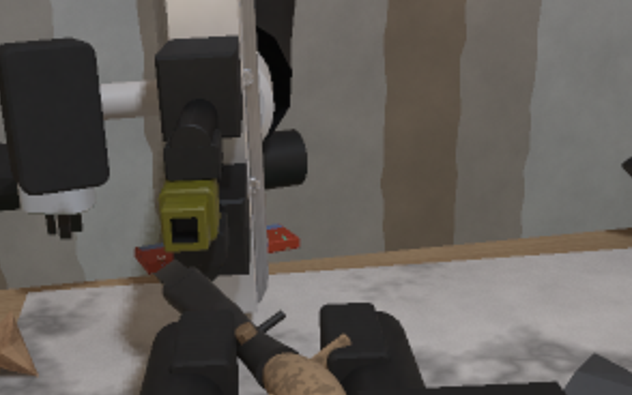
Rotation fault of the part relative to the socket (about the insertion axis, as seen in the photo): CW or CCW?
CCW

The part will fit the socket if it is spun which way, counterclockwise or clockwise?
clockwise

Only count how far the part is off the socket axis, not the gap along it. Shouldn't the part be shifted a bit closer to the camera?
Yes

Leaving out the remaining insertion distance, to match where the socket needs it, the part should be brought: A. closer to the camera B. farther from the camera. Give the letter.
A

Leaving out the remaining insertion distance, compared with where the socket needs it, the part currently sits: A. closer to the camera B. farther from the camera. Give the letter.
B

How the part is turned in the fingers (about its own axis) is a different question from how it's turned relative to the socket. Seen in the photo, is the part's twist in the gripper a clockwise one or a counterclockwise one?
It's a counterclockwise twist.

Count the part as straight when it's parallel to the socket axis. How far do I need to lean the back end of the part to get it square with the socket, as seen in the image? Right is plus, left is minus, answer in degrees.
-18°

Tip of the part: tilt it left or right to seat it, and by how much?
Right by 18°

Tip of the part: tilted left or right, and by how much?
Left by 18°

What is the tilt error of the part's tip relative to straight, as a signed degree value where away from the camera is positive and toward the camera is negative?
+12°

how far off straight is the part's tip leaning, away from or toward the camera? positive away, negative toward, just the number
+12°
